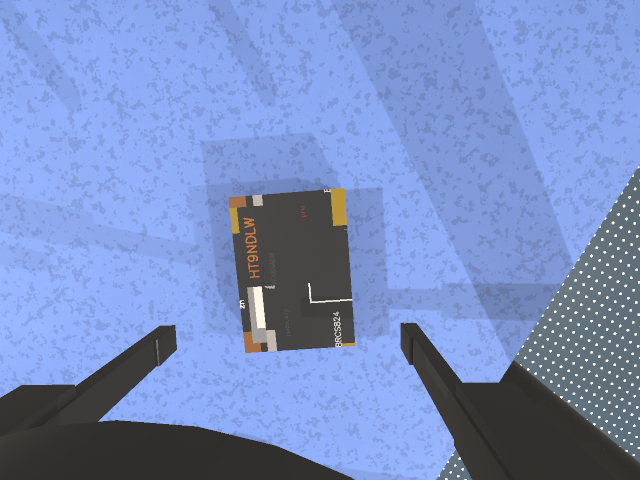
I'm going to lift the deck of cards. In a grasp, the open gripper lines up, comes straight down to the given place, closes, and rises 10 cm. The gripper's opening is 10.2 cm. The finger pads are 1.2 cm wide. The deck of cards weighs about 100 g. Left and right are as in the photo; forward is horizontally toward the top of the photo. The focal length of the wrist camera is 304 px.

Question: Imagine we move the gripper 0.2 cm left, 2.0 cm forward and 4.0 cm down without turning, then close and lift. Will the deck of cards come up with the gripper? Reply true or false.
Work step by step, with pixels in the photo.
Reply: Open fingertips: (204, 275) and (380, 273)
Their height above the table: 2.6 cm
Way in: clear.
Between the pads: nothing. They close 0.7 cm short of it.
Answer: false

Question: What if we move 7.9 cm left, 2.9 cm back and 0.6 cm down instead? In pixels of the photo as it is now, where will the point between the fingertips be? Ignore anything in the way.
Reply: (129, 386)

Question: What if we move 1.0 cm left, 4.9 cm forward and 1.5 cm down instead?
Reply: (270, 226)
